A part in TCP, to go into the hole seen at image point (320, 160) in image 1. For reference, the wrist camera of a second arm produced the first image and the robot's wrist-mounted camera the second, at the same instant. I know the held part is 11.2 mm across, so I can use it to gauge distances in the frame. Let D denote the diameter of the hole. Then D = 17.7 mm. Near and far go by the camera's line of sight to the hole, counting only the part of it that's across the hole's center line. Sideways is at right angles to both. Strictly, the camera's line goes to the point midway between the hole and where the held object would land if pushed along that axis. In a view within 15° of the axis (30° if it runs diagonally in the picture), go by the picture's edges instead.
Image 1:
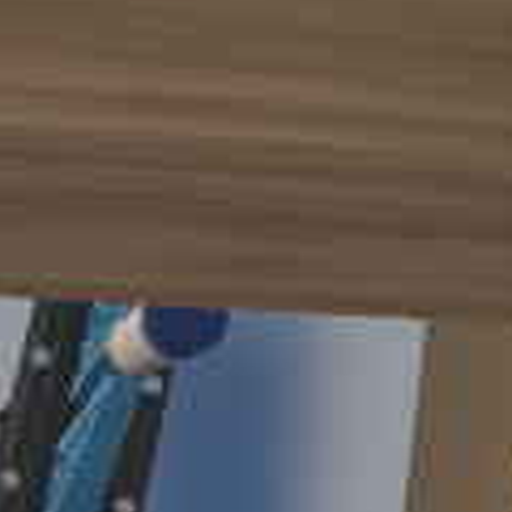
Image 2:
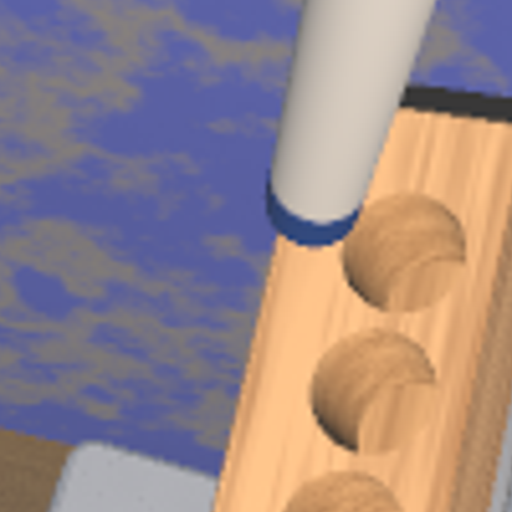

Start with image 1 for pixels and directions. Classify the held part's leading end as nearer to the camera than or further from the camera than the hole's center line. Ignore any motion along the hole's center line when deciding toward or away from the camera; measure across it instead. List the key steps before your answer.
Image 1: leading end at [188, 313], hole at [320, 160]
Image 2: leading end at [312, 204], hole at [403, 252]
Let g be the gap along the axis, d the offset away from image 1's camera, and s the offset to the right in image 1
s ≈ -5.6 mm
In image 1 it looks 26.8 mm out along the axis: 0.54 g - 0.84 d - 0.03 s = 26.8
In image 2 it looks -6.4 mm across the axis (right is positive): 0.97 d + 0.24 s = -6.4
Solving: g = 41.2 mm, d = -5.2 mm
Answer: Nearer

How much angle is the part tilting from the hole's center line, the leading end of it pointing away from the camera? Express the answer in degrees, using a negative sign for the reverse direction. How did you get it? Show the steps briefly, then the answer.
Leading end at [188, 313]
50 mm back along its center line: [151, 338]
If it were straight, that would be at [134, 424]
The difference has a component of 79.5 px further from the camera
At about 5.5 px/mm, that's 79.5 / 5.5 = 14.5 mm
Its tail end leans asin(14.5 / 50) = 17° that way, so its leading end points nearer to the camera
Answer: -17

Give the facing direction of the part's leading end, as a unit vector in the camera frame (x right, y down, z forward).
[0.08, -0.12, -0.99]

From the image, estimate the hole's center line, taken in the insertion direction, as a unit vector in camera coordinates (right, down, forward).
[0.14, -0.41, -0.90]

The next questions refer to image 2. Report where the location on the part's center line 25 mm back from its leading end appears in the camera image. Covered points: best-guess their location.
[332, 129]

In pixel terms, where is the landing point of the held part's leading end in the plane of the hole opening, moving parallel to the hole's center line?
[377, 300]

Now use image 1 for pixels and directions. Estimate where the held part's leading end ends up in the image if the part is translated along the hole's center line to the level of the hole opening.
[256, 172]

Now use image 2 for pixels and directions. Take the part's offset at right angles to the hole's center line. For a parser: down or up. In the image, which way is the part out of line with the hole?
down

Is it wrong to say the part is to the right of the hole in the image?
Yes

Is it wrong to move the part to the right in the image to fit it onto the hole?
No
